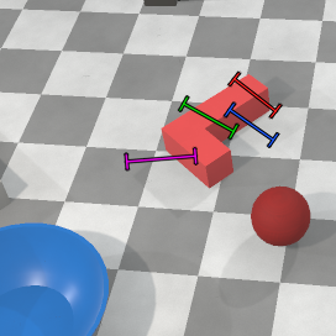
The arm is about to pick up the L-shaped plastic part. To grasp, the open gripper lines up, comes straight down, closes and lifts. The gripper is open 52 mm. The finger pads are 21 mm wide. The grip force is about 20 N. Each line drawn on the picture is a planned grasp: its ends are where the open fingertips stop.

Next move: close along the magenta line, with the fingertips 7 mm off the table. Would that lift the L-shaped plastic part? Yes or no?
No
